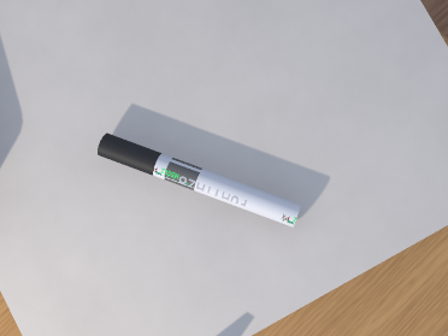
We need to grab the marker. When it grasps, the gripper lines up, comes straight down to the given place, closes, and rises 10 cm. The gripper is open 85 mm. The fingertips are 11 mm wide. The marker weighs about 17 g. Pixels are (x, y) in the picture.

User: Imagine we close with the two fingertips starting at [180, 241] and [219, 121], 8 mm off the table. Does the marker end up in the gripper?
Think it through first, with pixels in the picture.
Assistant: Way in: clear.
The fingers overlap it by 8 mm from their tips.
Width at the pads: 15 mm
Once gripped, the pads press on it head-on.
Weight: about 17 g
Center of mass: [199, 179], 1 mm horizontally from the middle of where it's gripped
The pads can hold that.
Answer: Yes.
